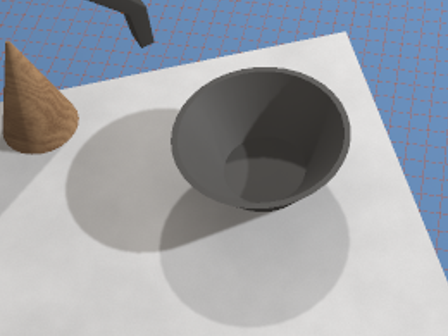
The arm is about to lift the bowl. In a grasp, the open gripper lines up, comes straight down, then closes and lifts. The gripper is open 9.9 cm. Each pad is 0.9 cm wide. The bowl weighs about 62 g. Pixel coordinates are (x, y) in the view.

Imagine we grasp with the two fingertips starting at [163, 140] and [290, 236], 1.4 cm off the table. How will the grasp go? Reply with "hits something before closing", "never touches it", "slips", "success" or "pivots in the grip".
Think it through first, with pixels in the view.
Way in: clear.
The fingers overlap it by 2.3 cm from their tips.
They meet a corner or a slope.
That's too steep for friction to hold.
Answer: slips
